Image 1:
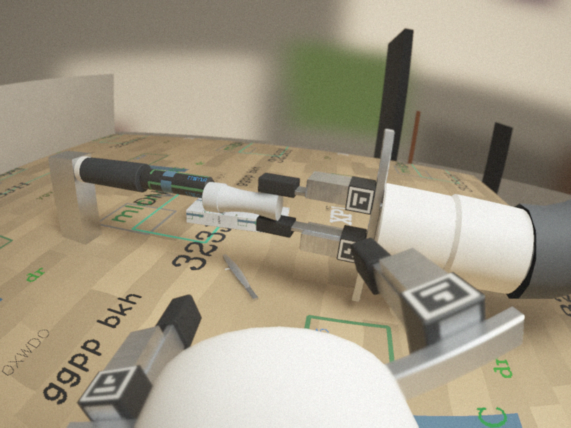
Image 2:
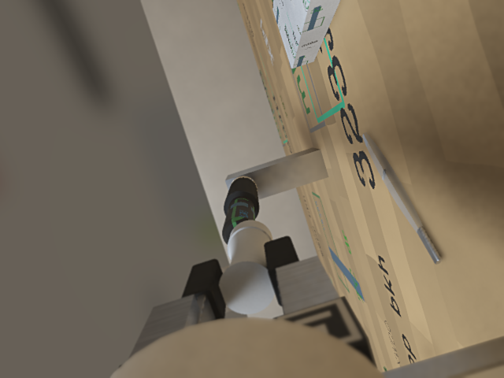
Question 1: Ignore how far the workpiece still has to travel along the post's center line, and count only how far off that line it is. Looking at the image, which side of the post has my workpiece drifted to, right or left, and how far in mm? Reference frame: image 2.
Right, 6.4 mm
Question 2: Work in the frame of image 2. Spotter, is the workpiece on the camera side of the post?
No
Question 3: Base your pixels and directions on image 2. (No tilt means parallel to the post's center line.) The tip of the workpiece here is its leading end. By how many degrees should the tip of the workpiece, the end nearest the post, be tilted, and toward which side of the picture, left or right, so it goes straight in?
1.8° to the left
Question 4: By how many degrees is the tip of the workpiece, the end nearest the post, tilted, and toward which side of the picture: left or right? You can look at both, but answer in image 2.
1.8° to the right
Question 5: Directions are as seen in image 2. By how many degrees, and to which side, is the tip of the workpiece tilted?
1.8° to the right
